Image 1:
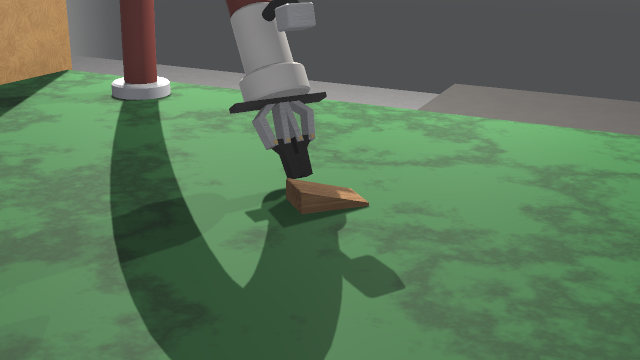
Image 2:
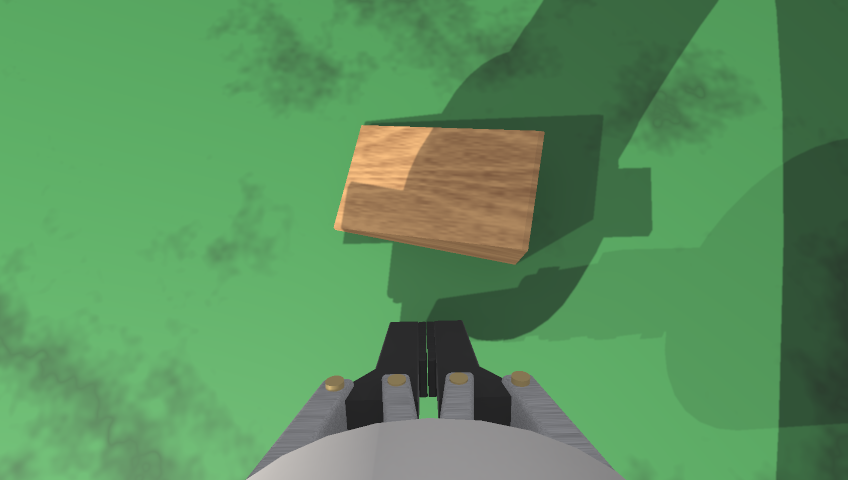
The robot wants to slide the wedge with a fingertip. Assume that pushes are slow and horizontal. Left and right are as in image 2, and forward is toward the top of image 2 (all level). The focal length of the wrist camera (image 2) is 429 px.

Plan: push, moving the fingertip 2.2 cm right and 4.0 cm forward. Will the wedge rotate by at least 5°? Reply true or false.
true
